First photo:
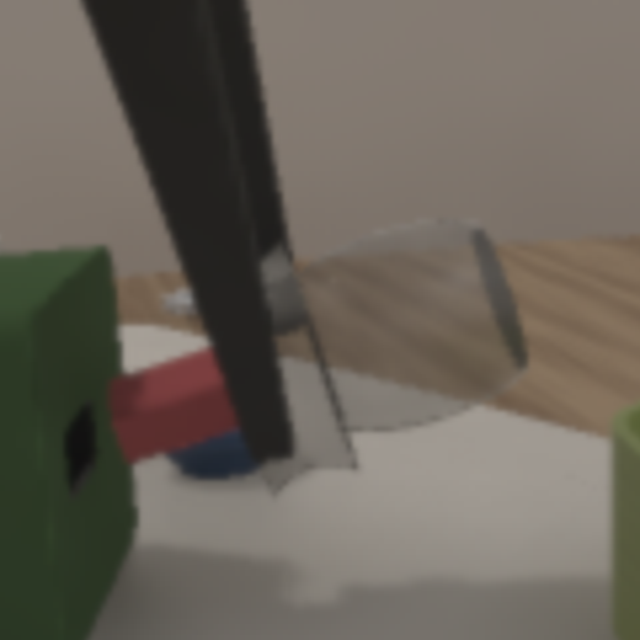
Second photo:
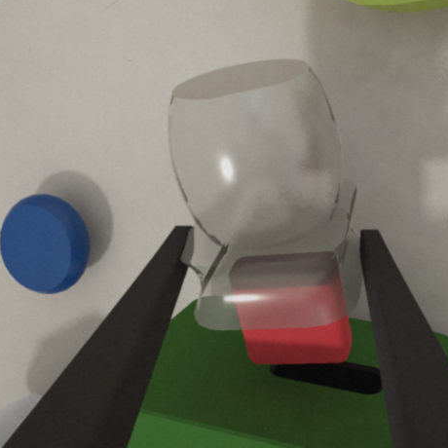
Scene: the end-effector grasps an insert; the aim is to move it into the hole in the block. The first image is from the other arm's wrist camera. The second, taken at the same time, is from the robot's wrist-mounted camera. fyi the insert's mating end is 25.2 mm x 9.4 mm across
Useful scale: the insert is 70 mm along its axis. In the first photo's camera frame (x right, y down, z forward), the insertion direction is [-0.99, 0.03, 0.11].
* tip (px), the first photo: [118, 421]
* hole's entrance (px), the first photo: [81, 448]
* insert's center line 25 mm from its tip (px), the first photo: [254, 376]
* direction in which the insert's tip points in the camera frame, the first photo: [-0.95, 0.31, 0.08]
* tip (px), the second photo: [301, 350]
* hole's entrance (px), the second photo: [327, 371]
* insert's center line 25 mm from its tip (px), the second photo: [281, 262]
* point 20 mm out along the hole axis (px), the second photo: [329, 294]
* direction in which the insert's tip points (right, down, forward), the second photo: [0.19, 0.94, 0.28]
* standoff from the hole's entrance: 6 mm
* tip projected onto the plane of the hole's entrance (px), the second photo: [300, 373]
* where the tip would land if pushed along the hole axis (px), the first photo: [86, 423]

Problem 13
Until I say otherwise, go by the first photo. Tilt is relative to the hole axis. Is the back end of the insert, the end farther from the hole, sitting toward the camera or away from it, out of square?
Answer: Away from it

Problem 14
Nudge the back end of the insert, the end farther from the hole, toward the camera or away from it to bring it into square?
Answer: Toward the camera

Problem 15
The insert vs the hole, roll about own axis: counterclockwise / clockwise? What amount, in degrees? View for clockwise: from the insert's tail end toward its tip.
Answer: 6° counterclockwise

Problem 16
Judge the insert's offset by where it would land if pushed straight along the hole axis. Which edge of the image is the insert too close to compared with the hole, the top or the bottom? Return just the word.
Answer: top

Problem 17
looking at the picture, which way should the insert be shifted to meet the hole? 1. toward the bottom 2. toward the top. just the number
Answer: 1

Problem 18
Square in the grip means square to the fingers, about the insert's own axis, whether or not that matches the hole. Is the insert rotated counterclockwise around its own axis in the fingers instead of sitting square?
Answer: no

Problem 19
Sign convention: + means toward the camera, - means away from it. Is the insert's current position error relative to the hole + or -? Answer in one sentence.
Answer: The error is -.

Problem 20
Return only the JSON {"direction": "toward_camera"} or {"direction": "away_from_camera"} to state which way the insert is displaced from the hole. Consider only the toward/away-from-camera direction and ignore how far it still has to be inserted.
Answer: {"direction": "away_from_camera"}

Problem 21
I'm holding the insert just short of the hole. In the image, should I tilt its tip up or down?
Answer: Up

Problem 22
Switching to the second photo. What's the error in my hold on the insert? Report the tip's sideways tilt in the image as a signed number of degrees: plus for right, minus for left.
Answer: 12°
